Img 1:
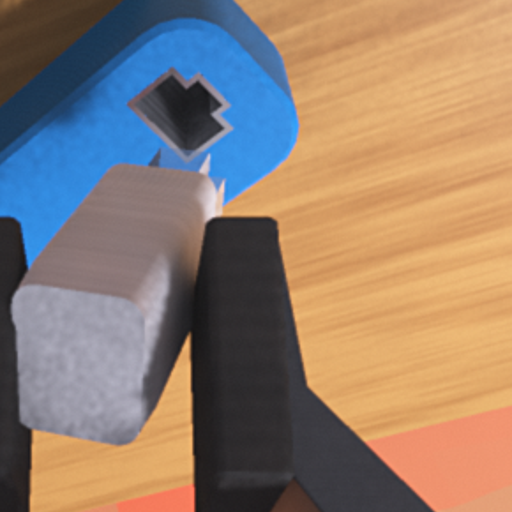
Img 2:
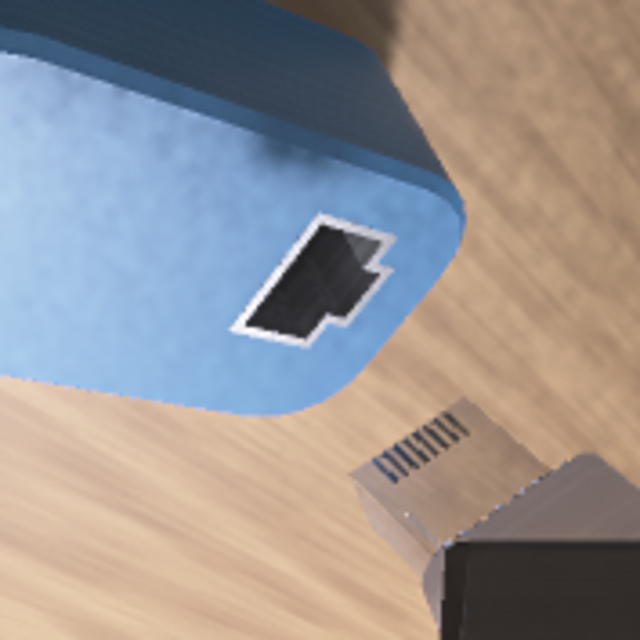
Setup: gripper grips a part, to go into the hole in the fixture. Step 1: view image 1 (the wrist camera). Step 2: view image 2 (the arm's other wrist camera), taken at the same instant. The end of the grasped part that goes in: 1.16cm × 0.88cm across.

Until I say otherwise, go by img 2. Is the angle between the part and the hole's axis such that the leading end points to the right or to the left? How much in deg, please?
Left, 14.3°

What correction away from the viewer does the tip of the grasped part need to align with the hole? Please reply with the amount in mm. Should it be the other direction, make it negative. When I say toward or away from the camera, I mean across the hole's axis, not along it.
0.5

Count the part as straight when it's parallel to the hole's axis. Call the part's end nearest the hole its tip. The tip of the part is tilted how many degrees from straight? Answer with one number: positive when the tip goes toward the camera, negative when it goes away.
-13.9°

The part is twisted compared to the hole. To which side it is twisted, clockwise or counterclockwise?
Clockwise

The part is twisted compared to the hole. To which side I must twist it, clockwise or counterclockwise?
Counterclockwise

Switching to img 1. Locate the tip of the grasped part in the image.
[183, 190]

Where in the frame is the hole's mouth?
[179, 116]

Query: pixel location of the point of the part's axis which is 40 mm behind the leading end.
[102, 324]

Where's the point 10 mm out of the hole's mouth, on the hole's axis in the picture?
[183, 151]

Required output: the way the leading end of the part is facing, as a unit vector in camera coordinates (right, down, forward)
[0.31, -0.42, 0.85]

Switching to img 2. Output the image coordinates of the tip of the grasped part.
[416, 461]

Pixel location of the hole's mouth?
[313, 283]

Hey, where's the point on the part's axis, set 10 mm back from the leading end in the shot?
[485, 525]

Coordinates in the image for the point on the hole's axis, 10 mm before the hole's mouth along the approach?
[358, 369]

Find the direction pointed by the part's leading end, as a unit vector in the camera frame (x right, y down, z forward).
[-0.59, -0.57, 0.57]

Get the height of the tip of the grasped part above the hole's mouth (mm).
20.9 mm

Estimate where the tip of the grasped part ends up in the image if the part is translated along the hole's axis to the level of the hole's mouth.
[319, 276]

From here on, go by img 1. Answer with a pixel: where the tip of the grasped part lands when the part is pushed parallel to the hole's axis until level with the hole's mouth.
[176, 112]
